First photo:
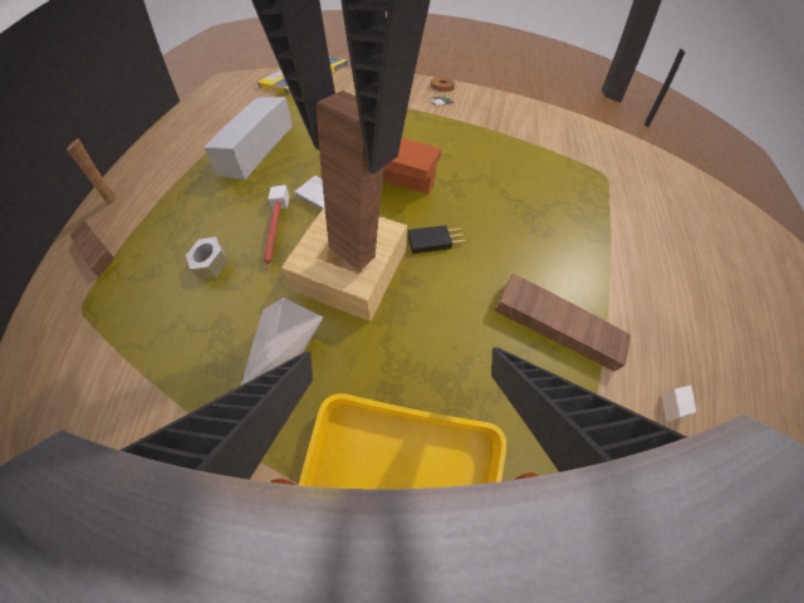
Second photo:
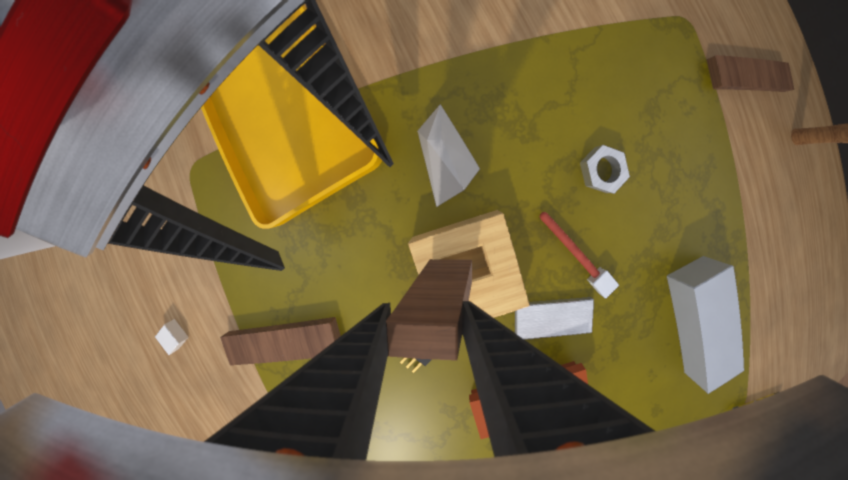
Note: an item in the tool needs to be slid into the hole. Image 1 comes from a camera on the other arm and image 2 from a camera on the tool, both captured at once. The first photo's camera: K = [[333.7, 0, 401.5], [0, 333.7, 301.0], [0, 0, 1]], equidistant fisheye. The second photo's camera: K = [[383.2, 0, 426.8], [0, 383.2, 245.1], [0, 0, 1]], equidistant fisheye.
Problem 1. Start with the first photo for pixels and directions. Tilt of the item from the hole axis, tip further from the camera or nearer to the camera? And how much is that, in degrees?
4° further
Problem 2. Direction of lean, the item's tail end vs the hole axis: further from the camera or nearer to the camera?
nearer
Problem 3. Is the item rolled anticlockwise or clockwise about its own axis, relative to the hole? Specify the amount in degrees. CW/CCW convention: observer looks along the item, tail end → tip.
17° clockwise
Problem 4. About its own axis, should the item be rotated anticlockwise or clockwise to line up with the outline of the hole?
anticlockwise
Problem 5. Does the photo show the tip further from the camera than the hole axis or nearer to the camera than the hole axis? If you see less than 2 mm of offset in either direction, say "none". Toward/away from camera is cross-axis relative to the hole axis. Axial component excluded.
nearer
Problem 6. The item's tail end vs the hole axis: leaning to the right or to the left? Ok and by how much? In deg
5° right
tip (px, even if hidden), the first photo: x=351, y=253
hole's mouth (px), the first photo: x=343, y=253
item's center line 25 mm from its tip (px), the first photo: x=351, y=223
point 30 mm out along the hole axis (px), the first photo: x=336, y=217
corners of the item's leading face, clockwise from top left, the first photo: x=330, y=248, x=345, y=236, x=373, y=258, x=359, y=271
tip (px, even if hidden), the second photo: x=451, y=270
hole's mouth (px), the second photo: x=463, y=267
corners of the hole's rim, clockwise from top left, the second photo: x=435, y=260, x=482, y=246, x=491, y=274, x=444, y=288
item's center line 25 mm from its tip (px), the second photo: x=445, y=283
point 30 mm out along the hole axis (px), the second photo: x=465, y=281
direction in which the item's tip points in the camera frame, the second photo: [0.16, -0.19, 0.97]
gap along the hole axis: 5.9 mm
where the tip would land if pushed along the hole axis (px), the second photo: x=451, y=268
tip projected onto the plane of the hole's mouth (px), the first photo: x=352, y=259
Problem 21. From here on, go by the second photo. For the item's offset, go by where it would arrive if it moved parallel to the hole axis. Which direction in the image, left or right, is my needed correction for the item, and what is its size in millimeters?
Right, 6.9 mm
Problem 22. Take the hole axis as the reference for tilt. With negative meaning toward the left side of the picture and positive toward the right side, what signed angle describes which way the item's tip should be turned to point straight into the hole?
-6°
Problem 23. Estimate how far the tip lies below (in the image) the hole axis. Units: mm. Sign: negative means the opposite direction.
+0.4
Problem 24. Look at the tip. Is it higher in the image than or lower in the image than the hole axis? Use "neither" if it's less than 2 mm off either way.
neither
